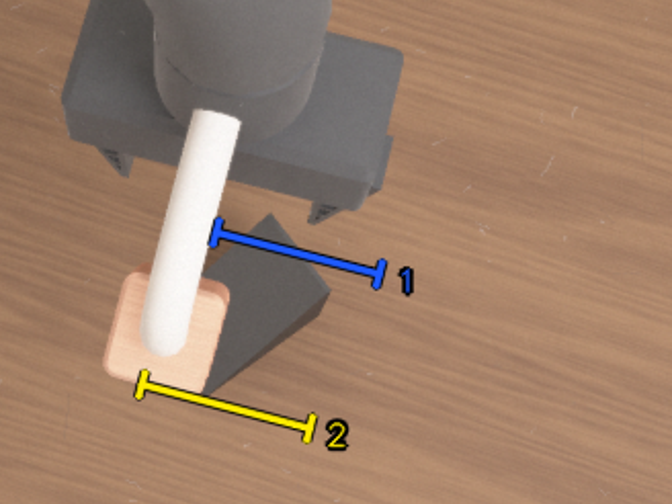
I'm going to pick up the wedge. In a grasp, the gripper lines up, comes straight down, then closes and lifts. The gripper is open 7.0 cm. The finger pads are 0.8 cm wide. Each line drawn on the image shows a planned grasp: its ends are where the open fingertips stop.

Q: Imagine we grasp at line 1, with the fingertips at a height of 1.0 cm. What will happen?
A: It slips out as the fingers close.
